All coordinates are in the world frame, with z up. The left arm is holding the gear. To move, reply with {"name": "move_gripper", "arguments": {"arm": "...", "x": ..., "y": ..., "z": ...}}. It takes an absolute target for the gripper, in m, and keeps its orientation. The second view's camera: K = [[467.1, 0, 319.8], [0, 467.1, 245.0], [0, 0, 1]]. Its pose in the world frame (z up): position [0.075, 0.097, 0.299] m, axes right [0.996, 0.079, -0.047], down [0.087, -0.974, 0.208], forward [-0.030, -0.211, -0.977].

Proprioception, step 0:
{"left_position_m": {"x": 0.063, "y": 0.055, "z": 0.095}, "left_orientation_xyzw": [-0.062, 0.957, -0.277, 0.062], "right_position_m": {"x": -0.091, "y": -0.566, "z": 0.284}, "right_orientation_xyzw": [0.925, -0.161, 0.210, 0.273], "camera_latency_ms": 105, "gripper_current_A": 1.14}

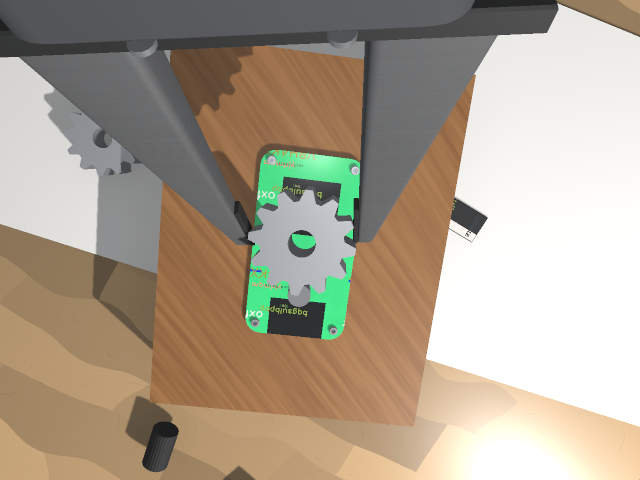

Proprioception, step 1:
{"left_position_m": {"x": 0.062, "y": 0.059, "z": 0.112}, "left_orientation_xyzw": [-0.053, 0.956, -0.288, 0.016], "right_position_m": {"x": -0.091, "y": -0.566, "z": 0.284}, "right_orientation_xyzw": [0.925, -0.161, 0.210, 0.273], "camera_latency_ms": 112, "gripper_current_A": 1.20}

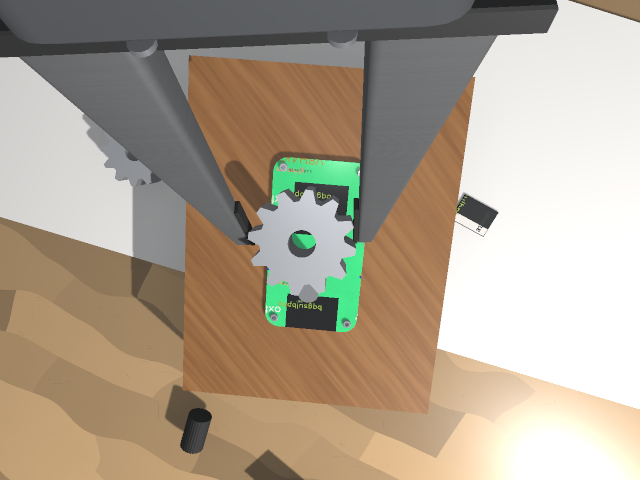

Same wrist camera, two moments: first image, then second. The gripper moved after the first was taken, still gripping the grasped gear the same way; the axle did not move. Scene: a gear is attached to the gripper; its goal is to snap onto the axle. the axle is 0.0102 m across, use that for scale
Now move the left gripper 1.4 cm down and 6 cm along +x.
{"name": "move_gripper", "arguments": {"arm": "left", "x": 0.122, "y": 0.059, "z": 0.098}}

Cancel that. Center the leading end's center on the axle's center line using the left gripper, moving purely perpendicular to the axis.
{"name": "move_gripper", "arguments": {"arm": "left", "x": 0.064, "y": 0.026, "z": 0.112}}
